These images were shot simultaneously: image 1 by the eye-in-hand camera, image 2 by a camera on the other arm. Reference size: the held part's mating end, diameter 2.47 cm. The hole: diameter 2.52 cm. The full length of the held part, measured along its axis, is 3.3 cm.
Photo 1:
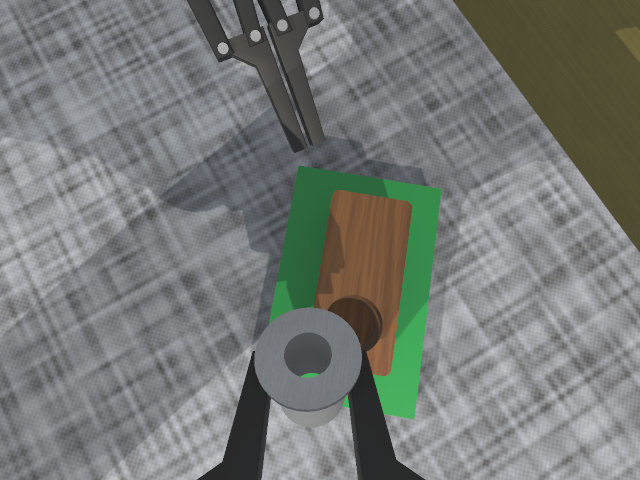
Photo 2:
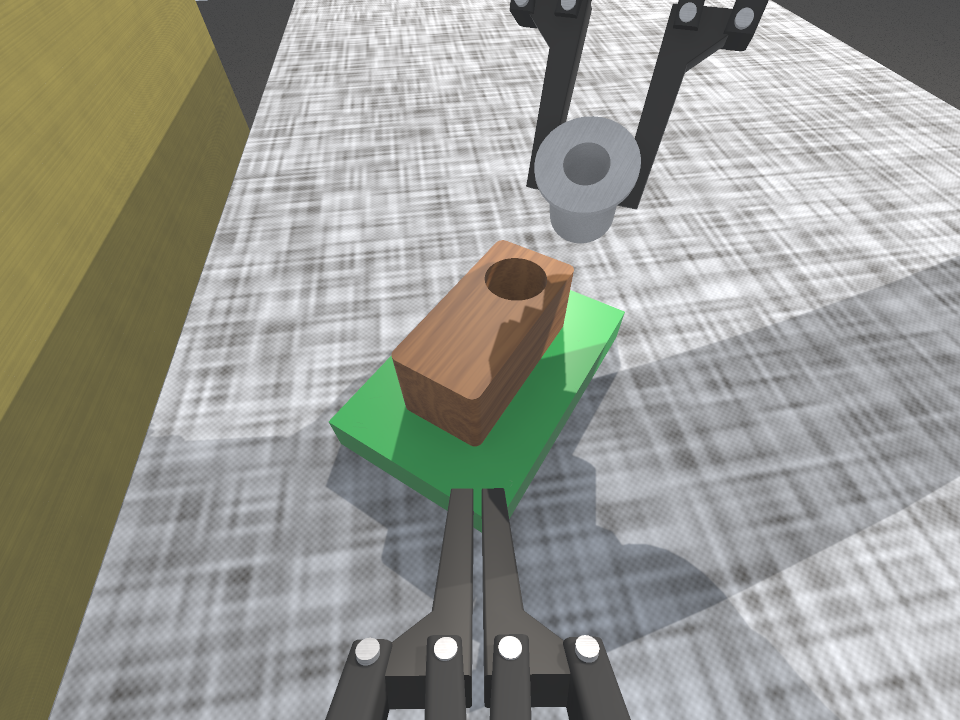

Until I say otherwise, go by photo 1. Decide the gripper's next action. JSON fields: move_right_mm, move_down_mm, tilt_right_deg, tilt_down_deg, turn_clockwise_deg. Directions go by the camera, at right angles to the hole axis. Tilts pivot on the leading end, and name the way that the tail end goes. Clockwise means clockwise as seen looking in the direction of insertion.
{"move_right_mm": 17.6, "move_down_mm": -24.5, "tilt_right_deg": 2, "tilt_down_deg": 29, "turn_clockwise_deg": 0}
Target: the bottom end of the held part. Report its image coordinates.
(311,392)
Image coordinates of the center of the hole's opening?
(353,324)
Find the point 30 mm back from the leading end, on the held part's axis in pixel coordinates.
(308,358)
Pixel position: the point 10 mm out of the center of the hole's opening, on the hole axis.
(355,324)
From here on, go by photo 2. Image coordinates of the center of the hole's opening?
(515,278)
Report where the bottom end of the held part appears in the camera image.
(581,213)
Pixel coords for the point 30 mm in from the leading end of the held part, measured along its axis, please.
(586,168)
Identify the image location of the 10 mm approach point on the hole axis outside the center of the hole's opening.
(516,258)
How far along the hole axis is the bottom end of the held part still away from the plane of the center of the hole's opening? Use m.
0.0188 m
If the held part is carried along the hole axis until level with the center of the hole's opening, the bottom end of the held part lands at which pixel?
(574,252)
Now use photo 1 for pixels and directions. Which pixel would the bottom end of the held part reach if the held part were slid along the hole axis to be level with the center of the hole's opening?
(312,384)
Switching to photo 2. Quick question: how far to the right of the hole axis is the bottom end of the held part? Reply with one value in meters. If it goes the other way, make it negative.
0.0227
